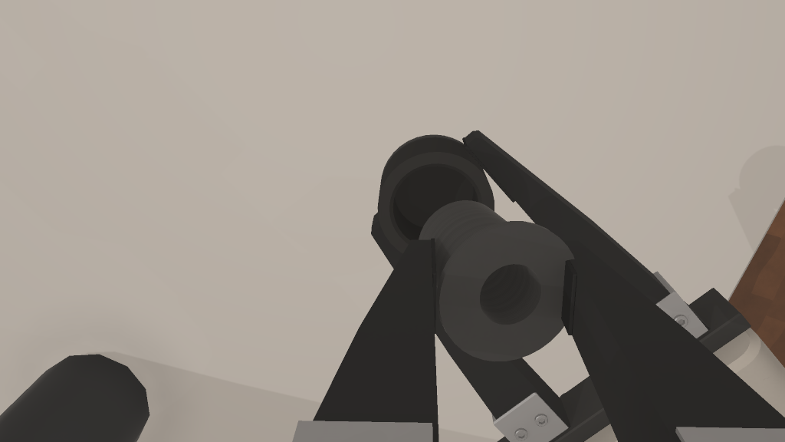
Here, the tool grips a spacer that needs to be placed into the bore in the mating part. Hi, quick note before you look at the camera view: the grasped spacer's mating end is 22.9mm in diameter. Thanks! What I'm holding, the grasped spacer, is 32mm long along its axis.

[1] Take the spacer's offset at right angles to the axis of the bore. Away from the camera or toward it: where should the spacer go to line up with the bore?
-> Toward it

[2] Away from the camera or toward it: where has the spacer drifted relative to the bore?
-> Away from it

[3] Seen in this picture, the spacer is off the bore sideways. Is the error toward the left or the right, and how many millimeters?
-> Toward the right, 5.0 mm

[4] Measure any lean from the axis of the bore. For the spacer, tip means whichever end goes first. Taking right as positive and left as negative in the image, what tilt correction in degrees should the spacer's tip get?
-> 14°

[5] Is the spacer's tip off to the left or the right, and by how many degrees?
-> The left, 14°

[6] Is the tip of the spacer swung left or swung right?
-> It's swung left.
